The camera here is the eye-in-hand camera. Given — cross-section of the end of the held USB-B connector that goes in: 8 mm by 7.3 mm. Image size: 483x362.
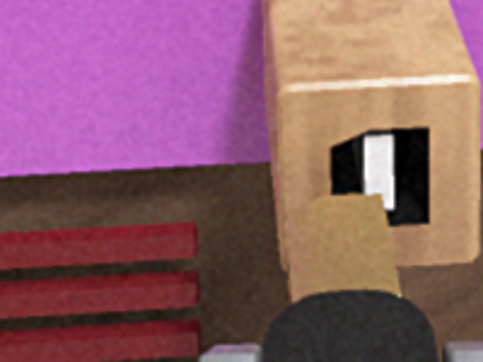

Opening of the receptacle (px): (380, 178)
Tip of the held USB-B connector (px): (334, 240)
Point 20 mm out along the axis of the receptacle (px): (420, 358)
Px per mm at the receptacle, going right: 12.9
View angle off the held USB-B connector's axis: 36°
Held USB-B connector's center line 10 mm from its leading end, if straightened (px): (348, 330)
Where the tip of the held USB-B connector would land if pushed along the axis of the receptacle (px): (330, 214)
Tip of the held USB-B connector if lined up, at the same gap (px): (386, 204)
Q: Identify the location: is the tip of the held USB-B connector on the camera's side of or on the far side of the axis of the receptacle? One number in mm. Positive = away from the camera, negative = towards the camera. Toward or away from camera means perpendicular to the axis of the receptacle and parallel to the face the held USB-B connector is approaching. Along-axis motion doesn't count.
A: 2.2
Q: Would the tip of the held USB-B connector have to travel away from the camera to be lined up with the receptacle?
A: No
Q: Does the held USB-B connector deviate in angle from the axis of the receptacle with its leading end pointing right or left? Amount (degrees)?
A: 1° right
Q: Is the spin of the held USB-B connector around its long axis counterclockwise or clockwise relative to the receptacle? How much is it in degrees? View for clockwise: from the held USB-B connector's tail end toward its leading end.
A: 0°
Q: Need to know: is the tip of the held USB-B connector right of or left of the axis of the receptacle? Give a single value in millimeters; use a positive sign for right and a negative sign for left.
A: -4.4
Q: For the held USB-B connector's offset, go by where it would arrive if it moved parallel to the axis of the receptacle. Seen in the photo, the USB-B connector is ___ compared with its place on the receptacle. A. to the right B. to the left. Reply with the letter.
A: B
